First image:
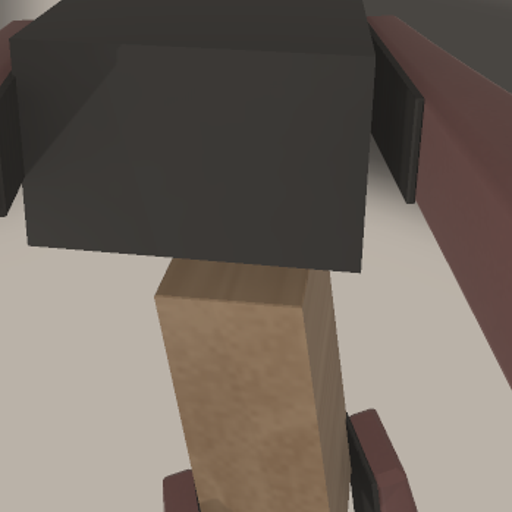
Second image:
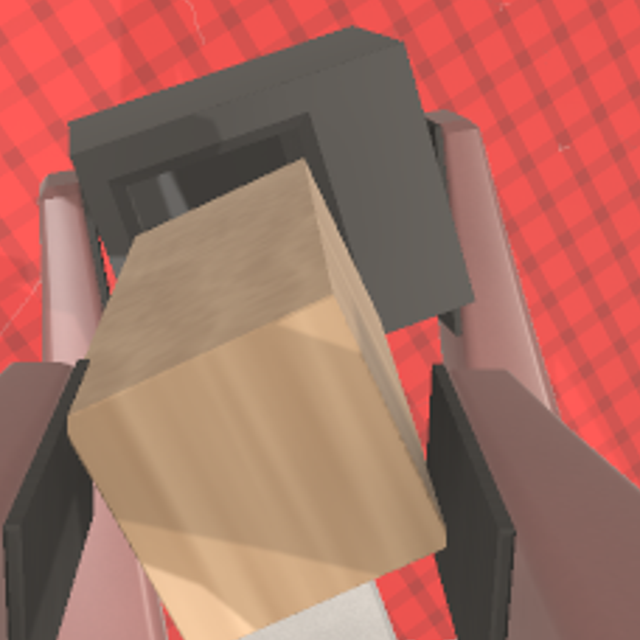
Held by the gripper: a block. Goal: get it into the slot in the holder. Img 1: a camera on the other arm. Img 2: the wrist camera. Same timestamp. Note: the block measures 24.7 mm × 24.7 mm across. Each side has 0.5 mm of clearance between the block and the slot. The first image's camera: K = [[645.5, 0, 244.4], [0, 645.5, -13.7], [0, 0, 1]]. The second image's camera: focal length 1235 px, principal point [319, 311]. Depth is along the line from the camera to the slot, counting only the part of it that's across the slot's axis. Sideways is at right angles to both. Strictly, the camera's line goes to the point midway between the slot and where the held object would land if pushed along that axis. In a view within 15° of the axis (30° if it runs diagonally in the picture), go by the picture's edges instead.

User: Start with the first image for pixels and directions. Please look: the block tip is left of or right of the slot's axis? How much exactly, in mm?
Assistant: 0 mm
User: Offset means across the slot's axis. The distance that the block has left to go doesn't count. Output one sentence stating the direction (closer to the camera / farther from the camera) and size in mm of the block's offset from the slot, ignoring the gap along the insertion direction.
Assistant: The block is 2 mm closer to the camera.
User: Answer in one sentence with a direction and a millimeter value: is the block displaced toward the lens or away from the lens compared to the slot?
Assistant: It is displaced 2 mm toward the lens.
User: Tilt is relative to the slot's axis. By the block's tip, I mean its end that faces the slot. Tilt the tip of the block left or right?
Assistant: Right
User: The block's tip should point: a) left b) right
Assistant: b
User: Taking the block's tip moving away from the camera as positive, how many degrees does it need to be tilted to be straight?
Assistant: 2.2°
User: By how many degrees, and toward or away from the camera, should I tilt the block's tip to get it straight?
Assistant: 2.2 degrees, away from the camera.
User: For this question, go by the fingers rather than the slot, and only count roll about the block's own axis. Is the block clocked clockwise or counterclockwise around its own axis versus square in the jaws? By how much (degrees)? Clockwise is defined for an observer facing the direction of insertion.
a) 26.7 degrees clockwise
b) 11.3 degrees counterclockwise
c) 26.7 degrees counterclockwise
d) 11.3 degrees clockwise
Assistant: c
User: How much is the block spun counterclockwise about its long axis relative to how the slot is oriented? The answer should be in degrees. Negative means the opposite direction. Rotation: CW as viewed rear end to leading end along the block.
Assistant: 7.7
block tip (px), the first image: [243, 247]
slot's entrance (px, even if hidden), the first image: [246, 183]
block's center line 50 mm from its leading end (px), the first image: [277, 454]
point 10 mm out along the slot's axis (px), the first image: [245, 232]
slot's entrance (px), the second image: [242, 243]
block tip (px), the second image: [259, 278]
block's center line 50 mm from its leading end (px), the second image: [260, 411]
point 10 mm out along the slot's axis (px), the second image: [252, 260]
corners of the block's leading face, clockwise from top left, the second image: [135, 236], [303, 157], [379, 319], [218, 393]
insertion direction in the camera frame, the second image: [-0.20, -0.29, 0.94]
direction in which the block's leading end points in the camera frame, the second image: [-0.05, -0.28, 0.96]
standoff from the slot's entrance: 11 mm
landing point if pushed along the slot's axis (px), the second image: [247, 257]
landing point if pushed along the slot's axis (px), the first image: [244, 190]
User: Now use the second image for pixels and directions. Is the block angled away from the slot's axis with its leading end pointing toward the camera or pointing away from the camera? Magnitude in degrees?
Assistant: away, 4.6 degrees
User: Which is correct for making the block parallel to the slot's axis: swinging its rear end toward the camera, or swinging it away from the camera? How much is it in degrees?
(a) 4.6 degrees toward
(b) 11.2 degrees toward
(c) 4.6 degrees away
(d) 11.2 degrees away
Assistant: c
